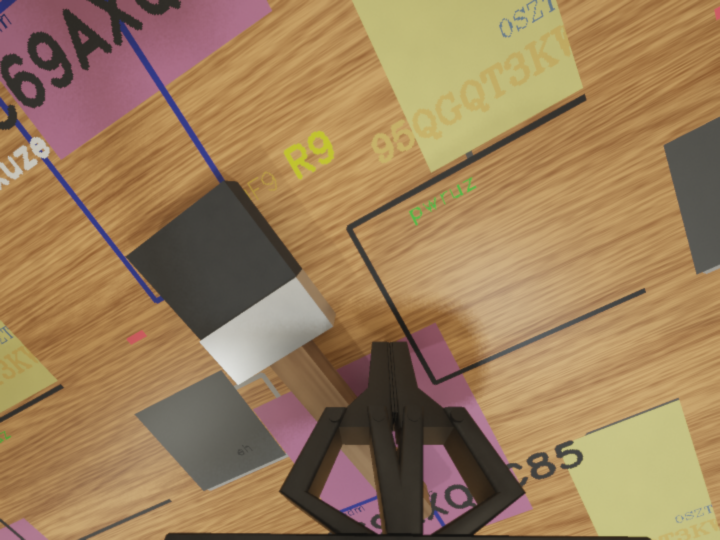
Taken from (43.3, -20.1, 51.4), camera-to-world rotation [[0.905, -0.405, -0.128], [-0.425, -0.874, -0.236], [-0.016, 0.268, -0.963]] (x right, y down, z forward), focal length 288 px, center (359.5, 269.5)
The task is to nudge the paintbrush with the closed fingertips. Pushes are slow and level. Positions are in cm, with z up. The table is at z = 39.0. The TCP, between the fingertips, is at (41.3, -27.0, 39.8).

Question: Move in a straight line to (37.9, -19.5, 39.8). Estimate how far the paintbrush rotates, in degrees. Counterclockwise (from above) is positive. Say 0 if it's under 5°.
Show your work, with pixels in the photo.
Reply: The push goes from (388, 353) to (237, 235).
In the photo, it goes mostly left.
The center of mass is at (289, 350).
The push's line passes above the center of mass.
Pushing left, above the center of mass, turns it counterclockwise.
Answer: 29

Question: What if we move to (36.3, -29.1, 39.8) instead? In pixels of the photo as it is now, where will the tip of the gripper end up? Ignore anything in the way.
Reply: (312, 426)

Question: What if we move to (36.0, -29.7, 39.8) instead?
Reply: (313, 436)

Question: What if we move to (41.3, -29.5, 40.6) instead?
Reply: (412, 408)
